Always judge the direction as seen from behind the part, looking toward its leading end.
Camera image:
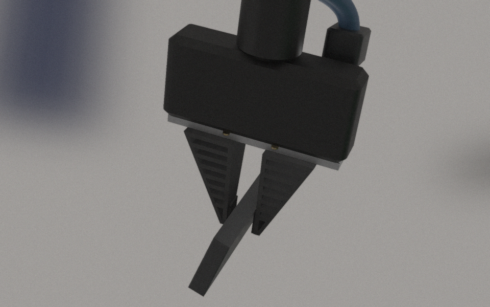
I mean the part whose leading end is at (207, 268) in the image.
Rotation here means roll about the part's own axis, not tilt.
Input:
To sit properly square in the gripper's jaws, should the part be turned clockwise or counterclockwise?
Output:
Clockwise

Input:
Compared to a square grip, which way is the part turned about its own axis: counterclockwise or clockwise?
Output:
Counterclockwise
